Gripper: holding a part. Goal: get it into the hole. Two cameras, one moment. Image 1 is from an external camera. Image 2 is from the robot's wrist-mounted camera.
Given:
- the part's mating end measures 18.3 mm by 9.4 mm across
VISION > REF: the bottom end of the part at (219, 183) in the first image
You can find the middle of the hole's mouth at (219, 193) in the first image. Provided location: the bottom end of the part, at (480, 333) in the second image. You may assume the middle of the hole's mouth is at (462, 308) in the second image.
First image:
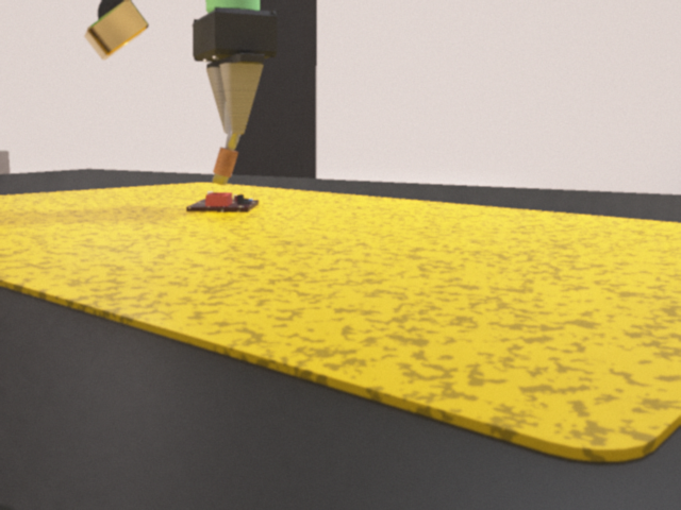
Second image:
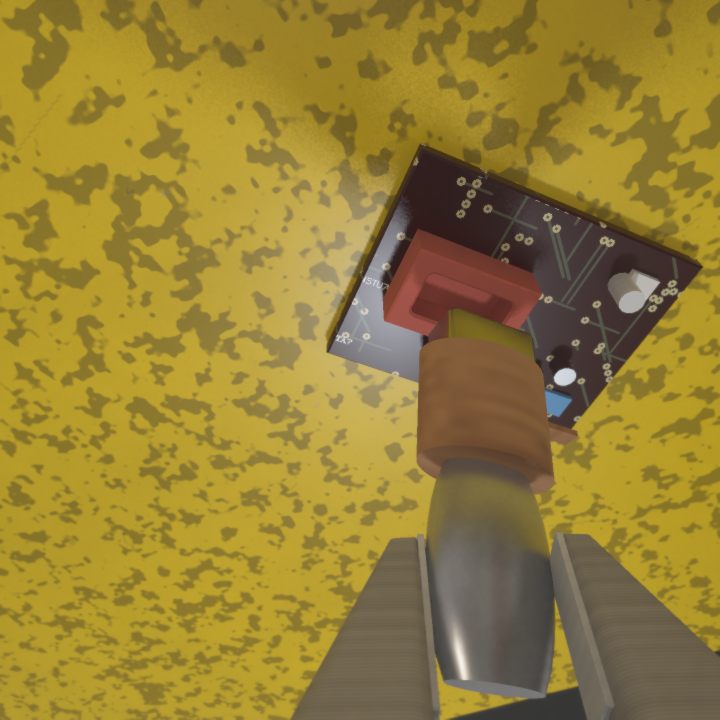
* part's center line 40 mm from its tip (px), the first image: (233, 137)
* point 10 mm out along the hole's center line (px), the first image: (219, 181)
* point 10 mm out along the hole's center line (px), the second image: (468, 336)
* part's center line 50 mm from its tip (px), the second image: (491, 597)
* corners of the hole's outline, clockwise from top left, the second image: (430, 273), (515, 304), (491, 342), (409, 313)
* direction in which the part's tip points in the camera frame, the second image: [0.08, -0.81, 0.59]
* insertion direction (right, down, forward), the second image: [0.00, -0.60, 0.80]
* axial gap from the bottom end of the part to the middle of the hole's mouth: 8.2 mm
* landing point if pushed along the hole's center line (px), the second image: (474, 311)
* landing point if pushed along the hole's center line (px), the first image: (219, 193)

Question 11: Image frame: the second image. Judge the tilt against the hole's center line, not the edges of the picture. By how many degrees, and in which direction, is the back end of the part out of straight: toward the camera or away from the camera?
15.1°, away from the camera

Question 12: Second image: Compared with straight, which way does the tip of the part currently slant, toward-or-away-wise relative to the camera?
Toward the camera

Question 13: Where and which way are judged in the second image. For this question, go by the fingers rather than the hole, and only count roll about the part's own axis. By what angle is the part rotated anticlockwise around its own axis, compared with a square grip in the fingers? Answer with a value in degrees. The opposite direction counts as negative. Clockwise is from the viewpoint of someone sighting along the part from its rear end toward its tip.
-25.0

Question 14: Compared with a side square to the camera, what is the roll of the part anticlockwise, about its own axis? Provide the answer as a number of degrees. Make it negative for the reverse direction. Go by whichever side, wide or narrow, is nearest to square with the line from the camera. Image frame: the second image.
-33.0

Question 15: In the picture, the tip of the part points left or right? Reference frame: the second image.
right

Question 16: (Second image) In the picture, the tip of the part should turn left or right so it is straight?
left

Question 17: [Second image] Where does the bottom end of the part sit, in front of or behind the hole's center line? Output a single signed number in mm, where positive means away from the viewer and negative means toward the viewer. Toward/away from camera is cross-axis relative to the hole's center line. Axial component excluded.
1.3
